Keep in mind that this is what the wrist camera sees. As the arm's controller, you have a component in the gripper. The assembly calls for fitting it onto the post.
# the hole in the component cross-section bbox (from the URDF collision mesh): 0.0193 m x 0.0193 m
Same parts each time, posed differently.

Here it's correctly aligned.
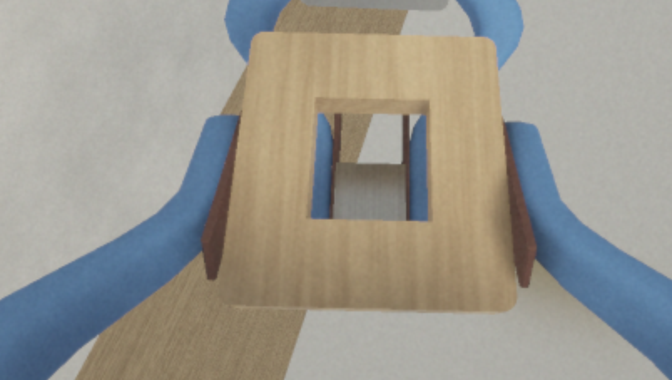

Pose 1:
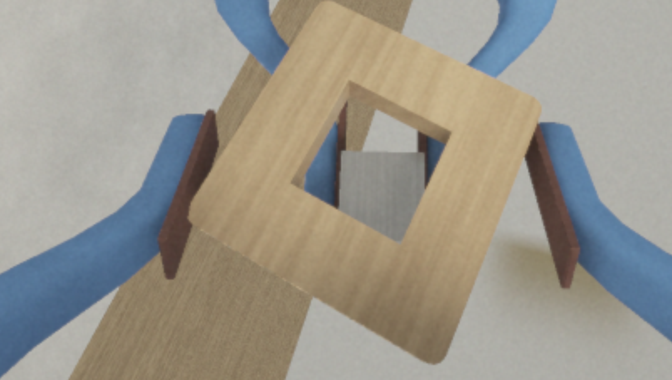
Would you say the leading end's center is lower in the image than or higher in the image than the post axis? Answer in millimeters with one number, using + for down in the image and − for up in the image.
-3.6
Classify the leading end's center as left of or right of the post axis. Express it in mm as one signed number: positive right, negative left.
-1.8
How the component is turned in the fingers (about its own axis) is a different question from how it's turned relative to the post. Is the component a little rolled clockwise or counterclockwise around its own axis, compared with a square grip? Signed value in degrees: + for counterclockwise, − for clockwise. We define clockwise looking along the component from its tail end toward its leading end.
-26
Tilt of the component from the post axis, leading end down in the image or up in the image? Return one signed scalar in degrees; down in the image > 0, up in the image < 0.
-1
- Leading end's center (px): [372, 168]

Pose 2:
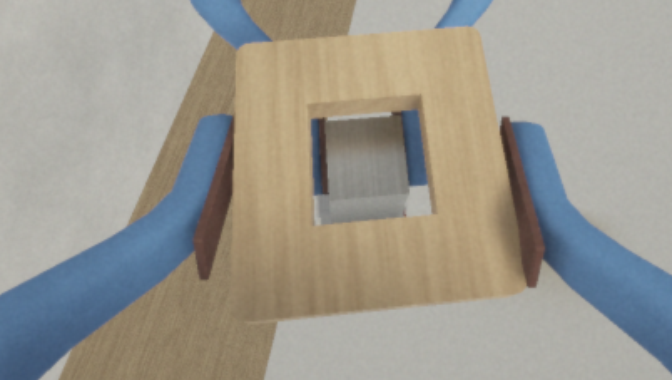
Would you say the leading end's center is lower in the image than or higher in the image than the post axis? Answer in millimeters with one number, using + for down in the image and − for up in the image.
4.5
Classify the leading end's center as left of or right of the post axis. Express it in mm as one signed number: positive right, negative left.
0.3
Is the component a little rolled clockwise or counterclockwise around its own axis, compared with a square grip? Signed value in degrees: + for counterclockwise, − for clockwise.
6
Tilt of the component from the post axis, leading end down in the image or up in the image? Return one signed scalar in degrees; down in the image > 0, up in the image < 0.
1
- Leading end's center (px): [369, 168]

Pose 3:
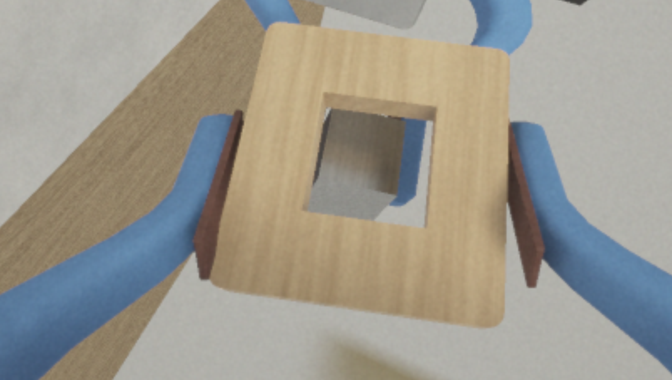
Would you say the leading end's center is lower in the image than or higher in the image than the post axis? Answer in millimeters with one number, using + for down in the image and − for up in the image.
6.7
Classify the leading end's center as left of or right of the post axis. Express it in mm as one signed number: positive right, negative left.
-0.6
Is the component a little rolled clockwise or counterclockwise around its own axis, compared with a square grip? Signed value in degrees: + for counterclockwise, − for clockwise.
-6
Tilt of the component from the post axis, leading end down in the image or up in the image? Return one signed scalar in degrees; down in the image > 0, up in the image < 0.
-6
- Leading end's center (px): [372, 168]

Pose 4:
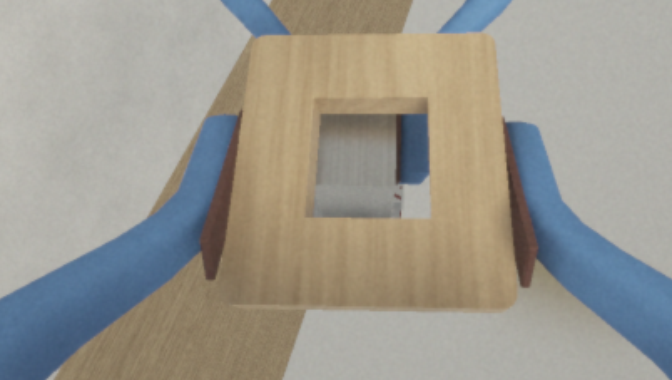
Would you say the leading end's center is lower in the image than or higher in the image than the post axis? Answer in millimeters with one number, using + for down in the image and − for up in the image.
5.5
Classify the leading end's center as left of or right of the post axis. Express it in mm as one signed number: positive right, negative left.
3.1
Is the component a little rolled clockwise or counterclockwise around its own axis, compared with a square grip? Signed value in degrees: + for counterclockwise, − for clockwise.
0
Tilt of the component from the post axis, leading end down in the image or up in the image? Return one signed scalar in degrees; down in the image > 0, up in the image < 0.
2
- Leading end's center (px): [372, 168]

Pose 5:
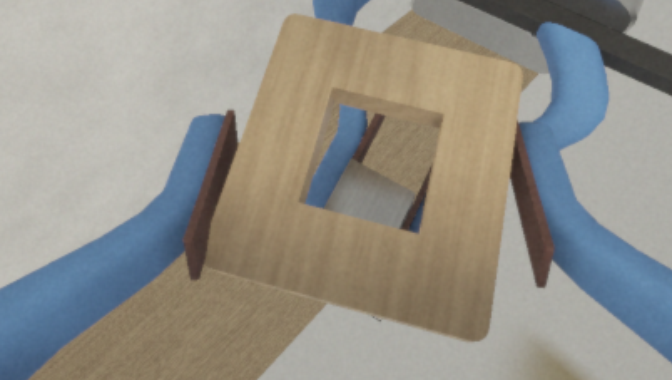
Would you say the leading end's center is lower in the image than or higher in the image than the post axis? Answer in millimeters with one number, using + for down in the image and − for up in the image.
-2.2
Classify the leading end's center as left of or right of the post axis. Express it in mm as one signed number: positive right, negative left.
1.2
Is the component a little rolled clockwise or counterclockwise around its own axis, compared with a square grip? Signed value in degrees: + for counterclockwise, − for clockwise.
-13
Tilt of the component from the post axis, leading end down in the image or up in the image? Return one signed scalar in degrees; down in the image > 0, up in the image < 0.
-2
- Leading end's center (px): [373, 168]

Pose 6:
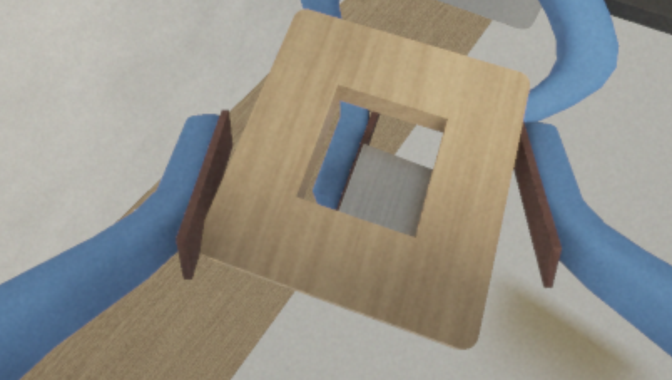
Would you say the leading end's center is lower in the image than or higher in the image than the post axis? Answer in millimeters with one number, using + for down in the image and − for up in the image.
-2.6
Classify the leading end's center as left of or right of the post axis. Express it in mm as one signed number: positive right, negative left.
-2.9
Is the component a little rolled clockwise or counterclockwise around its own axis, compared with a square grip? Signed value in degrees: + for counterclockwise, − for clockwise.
-17
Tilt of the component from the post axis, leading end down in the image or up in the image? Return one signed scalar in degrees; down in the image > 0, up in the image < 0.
1
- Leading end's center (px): [374, 168]

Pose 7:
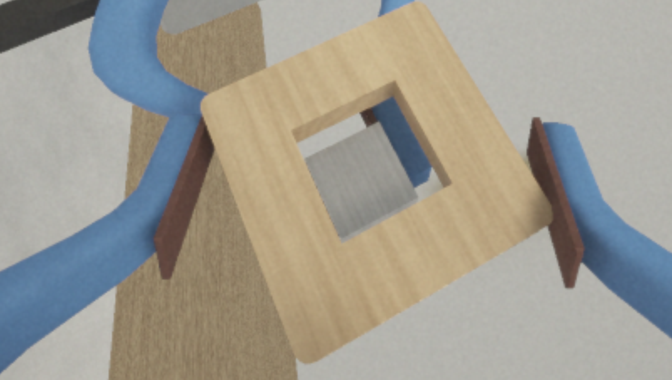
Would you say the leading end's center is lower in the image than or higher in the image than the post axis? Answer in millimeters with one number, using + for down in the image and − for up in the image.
-1.1
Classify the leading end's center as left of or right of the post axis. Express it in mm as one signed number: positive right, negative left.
1.6
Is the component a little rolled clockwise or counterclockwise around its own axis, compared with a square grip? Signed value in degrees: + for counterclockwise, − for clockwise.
28
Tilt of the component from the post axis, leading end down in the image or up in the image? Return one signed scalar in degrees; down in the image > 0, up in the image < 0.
0
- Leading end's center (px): [369, 168]
